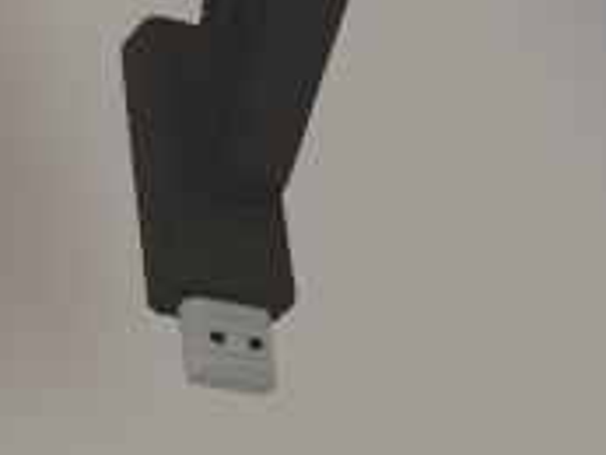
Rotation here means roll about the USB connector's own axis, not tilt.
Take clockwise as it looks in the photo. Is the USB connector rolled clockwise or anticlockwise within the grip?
clockwise
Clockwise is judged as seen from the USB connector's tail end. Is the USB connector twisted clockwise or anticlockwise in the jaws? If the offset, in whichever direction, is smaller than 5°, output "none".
anticlockwise
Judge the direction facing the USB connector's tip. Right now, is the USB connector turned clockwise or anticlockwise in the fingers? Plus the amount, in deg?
17° clockwise
